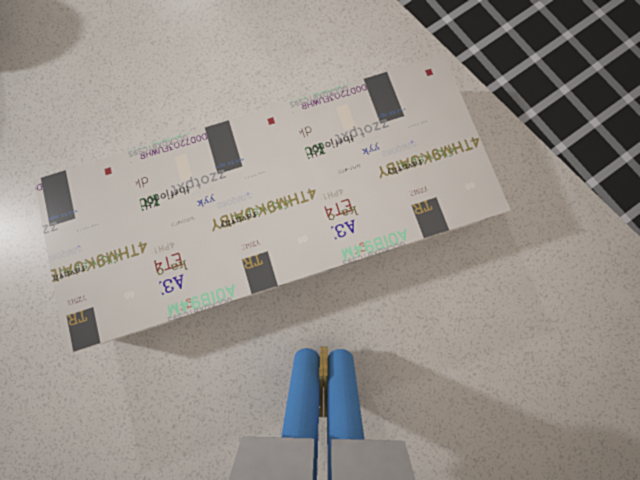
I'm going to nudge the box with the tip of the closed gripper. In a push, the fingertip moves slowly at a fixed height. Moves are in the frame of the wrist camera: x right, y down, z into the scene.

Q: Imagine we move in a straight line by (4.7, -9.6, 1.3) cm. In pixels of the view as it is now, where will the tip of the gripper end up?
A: (410, 177)

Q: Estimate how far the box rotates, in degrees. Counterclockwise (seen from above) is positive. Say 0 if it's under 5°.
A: 20
